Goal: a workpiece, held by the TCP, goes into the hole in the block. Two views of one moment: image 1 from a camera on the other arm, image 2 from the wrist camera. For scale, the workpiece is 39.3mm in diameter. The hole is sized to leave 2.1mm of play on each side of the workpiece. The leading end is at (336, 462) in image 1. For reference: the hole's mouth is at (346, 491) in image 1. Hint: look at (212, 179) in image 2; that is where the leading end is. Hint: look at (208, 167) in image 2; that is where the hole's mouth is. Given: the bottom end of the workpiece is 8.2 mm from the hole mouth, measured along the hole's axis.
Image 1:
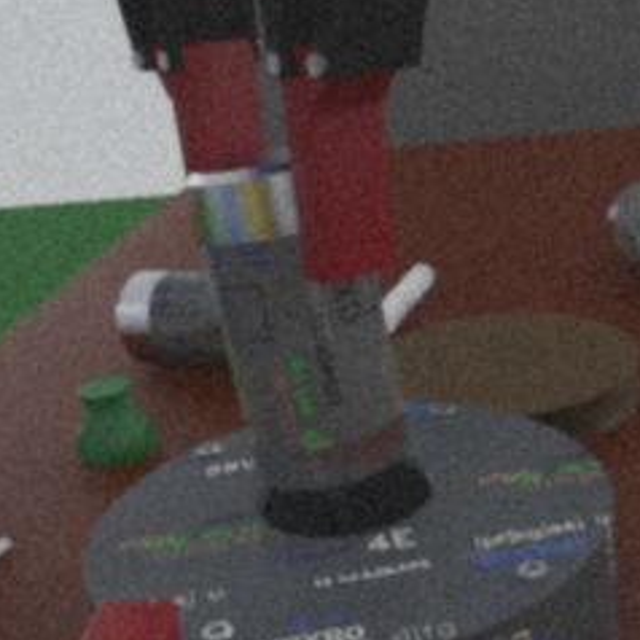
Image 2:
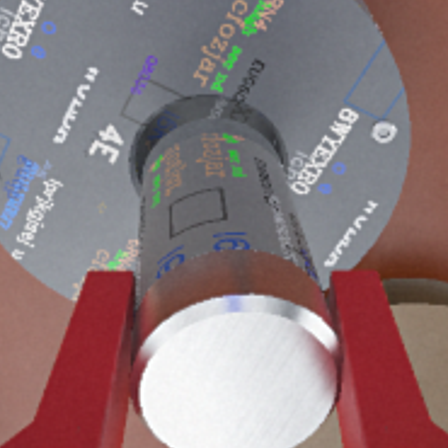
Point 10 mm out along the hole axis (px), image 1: (342, 456)
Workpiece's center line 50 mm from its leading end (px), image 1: (293, 274)
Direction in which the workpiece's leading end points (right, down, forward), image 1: [0.18, 0.94, 0.28]
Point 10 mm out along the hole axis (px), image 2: (207, 185)
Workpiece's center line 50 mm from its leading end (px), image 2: (226, 290)
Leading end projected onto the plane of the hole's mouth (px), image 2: (213, 164)
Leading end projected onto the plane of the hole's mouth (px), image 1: (340, 491)

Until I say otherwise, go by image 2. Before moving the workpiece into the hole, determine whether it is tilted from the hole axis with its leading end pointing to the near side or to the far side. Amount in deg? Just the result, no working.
Far side, 2°

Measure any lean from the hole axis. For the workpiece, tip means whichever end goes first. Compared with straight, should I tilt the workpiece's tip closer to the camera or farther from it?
Closer to the camera.
